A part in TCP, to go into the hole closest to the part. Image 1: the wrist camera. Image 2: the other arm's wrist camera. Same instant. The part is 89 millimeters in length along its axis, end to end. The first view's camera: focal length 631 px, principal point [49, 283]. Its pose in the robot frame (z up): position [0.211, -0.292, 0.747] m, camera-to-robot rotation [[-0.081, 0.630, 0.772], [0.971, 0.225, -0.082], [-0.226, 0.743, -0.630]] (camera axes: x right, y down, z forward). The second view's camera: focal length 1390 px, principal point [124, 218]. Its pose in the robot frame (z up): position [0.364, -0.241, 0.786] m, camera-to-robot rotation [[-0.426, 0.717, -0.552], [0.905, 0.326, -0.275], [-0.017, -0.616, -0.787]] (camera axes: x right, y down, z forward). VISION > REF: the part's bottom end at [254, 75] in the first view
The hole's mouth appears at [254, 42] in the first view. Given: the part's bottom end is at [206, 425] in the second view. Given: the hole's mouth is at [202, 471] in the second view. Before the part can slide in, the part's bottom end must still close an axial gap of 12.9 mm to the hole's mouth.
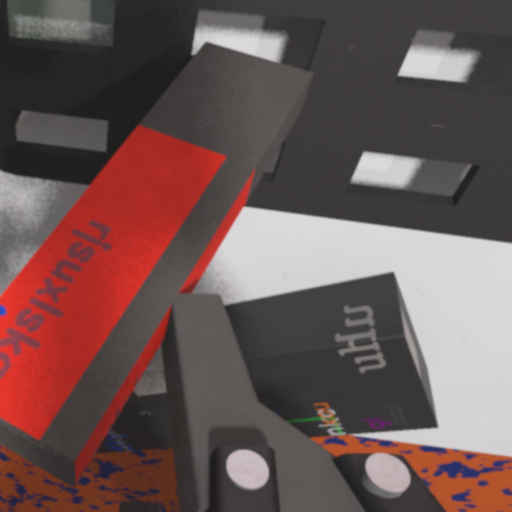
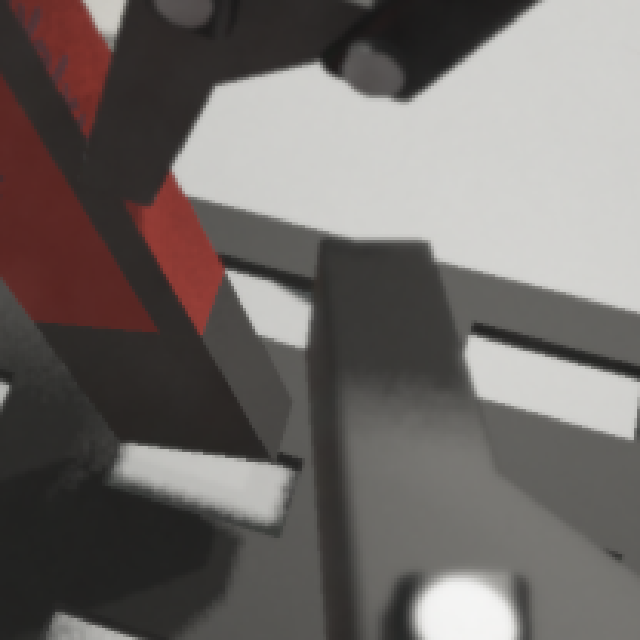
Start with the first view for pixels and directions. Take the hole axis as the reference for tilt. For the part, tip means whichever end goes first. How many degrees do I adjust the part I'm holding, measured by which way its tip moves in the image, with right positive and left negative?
-20°

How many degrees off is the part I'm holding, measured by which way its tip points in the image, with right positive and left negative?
20°

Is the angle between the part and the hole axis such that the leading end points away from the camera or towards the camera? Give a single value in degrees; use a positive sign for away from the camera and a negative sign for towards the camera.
-1

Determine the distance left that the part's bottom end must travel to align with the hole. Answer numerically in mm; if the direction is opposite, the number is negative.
0.2

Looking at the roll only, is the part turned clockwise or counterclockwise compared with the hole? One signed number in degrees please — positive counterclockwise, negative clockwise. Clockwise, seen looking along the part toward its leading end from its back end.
0
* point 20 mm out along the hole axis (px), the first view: [252, 94]
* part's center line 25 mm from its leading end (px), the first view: [202, 149]
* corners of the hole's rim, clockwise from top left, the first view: [199, 8], [325, 19], [307, 75], [190, 63]
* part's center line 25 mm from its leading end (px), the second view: [140, 318]
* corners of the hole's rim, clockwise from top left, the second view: [130, 407], [304, 459], [279, 539], [100, 483]
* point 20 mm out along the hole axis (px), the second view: [207, 396]
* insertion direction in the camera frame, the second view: [0.02, 0.62, 0.79]
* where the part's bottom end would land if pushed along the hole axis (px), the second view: [204, 471]
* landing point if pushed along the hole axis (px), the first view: [255, 42]
